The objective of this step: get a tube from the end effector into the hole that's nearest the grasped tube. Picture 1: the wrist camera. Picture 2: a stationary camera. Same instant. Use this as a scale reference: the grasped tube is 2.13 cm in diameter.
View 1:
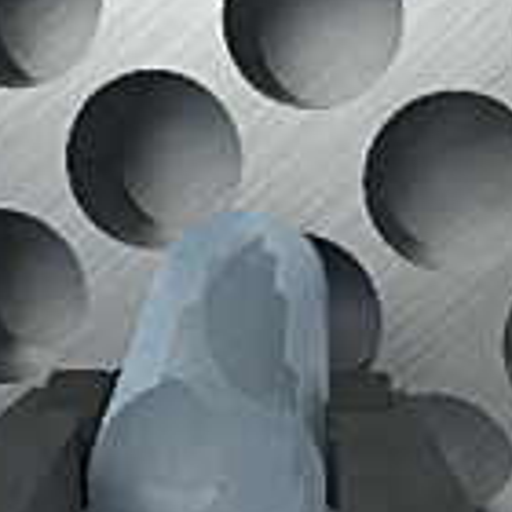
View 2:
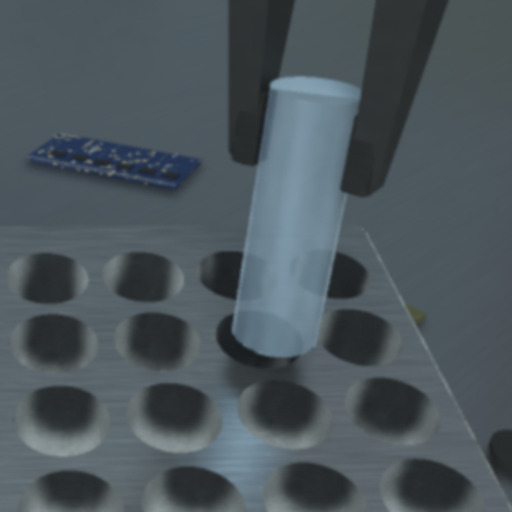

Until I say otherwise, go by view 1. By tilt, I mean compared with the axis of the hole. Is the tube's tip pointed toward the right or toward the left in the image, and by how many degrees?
Toward the left, 6.5°
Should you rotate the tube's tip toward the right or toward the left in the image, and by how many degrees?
Toward the right, 6.5°
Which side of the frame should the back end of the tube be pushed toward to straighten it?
Left
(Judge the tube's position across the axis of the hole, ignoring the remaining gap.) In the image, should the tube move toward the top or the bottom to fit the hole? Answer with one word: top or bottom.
bottom
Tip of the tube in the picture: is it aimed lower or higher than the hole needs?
higher
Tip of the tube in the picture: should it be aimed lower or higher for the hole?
lower
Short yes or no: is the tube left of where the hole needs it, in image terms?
Yes
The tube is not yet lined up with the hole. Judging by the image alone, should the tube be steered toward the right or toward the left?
Toward the right
